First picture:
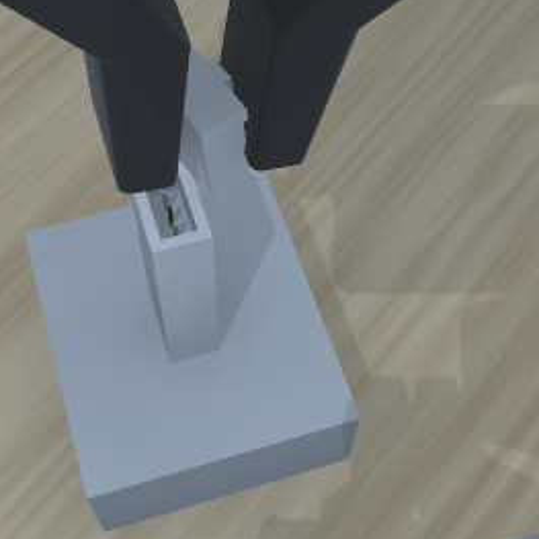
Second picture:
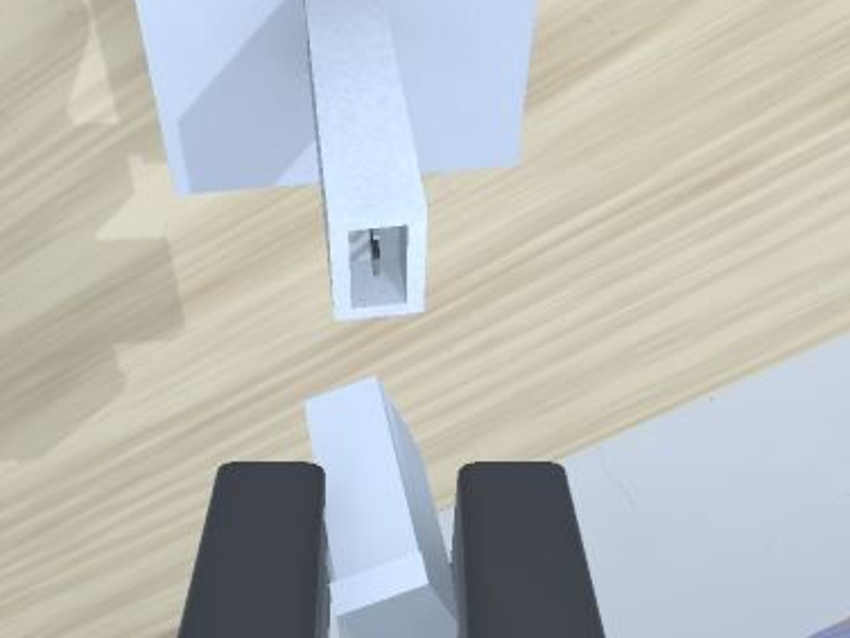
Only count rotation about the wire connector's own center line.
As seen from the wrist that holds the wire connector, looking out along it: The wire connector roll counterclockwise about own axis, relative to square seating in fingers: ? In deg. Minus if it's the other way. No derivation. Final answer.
17

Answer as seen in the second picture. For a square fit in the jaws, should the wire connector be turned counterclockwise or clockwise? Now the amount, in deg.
Clockwise, 17 degrees

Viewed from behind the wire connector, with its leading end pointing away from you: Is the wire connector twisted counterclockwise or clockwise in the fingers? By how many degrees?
Counterclockwise, 17 degrees
